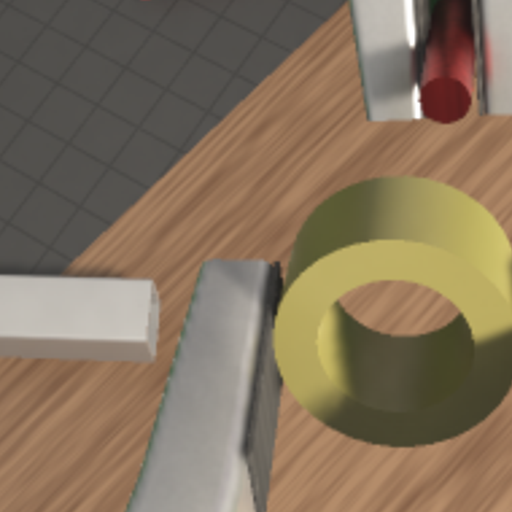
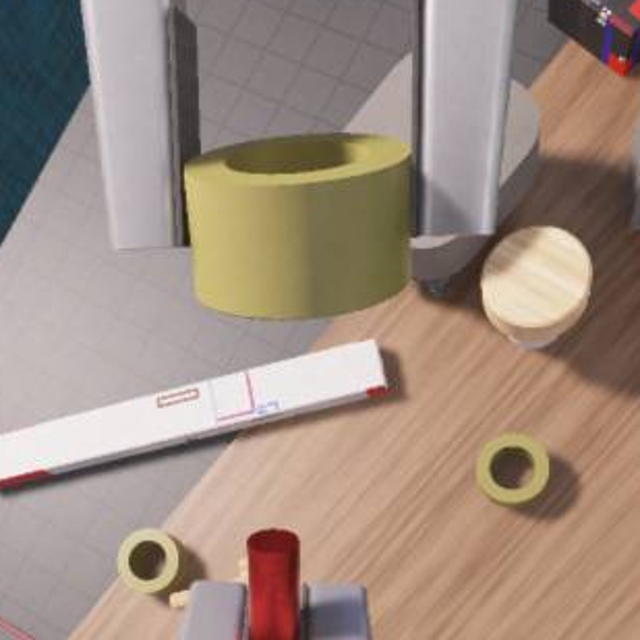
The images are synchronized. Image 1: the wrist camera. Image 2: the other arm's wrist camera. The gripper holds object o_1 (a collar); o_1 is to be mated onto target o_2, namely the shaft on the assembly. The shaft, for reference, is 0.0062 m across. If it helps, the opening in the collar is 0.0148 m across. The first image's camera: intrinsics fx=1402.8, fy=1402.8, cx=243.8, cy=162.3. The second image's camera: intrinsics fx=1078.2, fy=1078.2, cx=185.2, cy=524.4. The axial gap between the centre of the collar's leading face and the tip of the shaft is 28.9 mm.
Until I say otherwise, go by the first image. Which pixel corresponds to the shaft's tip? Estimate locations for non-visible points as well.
(444, 100)
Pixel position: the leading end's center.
(401, 275)
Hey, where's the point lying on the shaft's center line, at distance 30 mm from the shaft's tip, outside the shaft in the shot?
(428, 236)
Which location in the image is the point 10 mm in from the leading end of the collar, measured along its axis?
(396, 327)
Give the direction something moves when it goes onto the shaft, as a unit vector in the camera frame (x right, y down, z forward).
[0.18, -0.49, 0.85]
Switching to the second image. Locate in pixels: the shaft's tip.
(273, 540)
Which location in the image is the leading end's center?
(302, 284)
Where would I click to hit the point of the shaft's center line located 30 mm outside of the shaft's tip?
(269, 287)
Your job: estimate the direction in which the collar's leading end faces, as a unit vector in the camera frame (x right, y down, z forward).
[0.10, 0.86, 0.50]
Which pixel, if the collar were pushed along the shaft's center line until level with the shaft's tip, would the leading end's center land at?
(302, 520)
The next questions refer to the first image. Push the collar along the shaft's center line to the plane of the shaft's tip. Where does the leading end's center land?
(421, 141)
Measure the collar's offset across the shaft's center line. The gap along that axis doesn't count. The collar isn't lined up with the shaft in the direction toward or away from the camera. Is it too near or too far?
Too far
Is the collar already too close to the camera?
No
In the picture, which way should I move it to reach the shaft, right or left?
right
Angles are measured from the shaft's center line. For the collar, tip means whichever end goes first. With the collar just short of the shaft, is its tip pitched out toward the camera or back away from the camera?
Back away from the camera
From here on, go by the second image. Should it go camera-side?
Yes.
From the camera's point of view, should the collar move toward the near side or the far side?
Toward the near side.
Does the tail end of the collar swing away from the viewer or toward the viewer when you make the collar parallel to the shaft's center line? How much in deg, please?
3° away
